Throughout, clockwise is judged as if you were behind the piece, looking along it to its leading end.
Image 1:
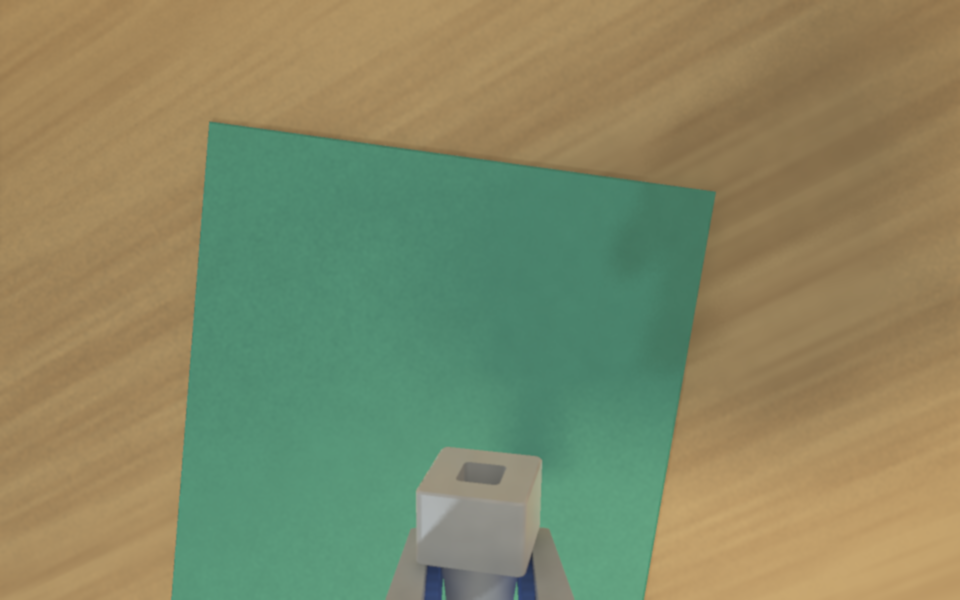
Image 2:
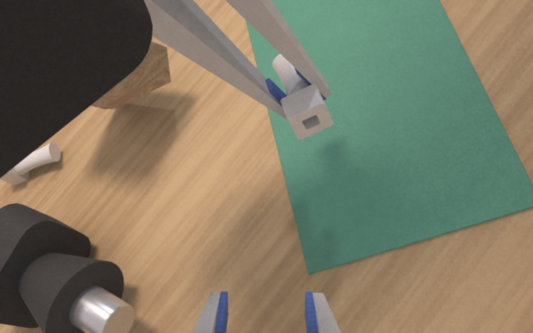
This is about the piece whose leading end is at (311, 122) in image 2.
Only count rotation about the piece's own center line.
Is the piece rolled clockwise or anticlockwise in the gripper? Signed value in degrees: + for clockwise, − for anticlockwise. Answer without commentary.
-12.4
